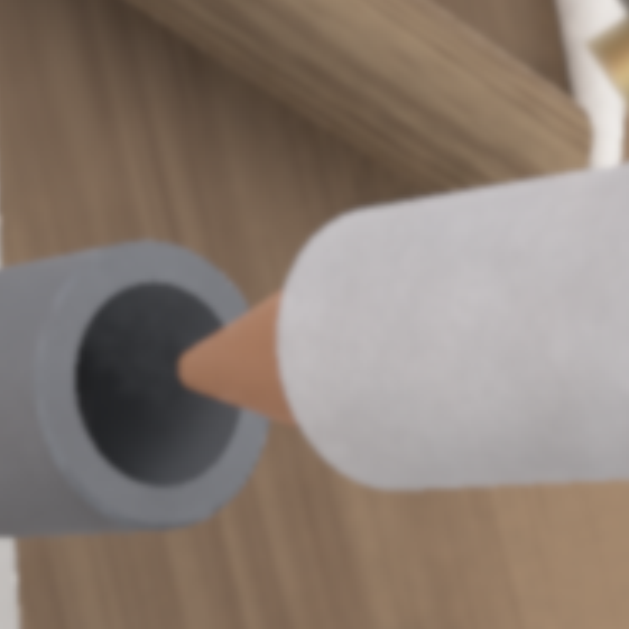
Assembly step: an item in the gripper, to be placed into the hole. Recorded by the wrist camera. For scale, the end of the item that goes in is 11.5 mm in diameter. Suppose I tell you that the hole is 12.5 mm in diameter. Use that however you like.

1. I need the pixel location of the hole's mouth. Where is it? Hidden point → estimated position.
(159, 383)

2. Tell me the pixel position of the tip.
(194, 369)

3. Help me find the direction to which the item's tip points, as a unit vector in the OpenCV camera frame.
[-0.53, 0.16, 0.83]

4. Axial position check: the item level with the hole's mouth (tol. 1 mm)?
No

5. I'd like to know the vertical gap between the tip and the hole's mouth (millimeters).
4.4 mm

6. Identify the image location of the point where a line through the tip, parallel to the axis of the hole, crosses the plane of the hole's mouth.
(153, 375)

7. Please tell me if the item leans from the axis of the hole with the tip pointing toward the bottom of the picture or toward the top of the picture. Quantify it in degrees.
Up, 0.6°
